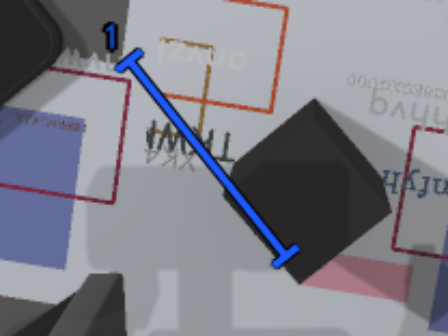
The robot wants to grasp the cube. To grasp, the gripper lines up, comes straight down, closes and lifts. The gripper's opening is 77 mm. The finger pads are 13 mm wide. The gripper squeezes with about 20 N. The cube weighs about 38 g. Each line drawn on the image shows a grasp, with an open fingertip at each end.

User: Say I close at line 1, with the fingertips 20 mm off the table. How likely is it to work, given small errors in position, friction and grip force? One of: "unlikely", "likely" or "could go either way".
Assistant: unlikely
